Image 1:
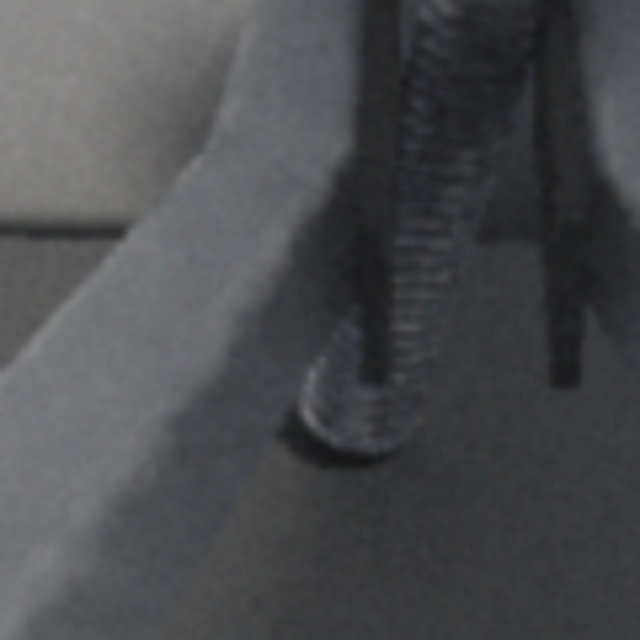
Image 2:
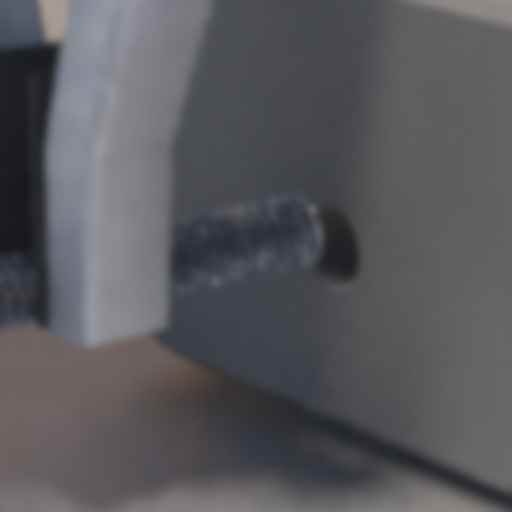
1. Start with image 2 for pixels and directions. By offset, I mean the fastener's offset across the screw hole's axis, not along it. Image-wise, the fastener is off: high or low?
High
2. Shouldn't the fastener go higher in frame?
No
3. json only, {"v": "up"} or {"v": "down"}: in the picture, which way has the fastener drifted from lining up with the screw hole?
{"v": "up"}
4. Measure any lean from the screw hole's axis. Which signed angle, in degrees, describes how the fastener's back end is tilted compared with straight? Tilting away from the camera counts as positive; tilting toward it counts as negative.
+16°
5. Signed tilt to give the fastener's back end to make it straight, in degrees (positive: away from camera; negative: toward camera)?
-16°
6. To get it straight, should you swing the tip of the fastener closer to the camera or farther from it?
farther
